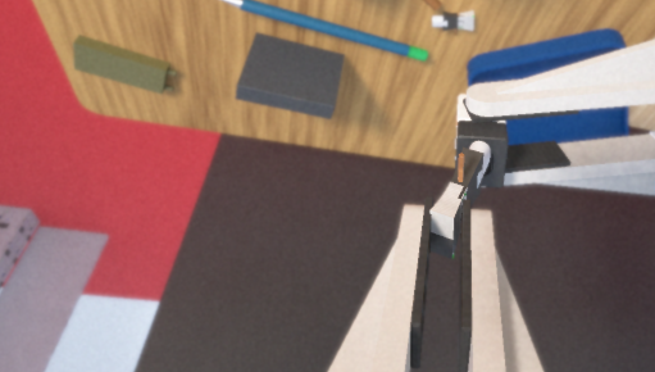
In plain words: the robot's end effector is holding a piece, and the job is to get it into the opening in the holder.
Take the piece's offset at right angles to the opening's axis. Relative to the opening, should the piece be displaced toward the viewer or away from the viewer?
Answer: Away from the viewer
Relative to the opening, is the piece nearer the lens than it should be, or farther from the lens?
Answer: Nearer
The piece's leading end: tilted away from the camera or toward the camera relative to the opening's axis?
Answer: toward
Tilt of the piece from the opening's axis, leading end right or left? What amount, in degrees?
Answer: 19° right
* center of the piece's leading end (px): (480,152)
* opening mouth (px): (480,163)
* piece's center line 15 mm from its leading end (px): (461,194)
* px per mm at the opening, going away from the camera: 3.1
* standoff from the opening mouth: 1.2 mm
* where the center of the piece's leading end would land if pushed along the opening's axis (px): (480,149)
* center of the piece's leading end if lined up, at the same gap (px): (480,166)
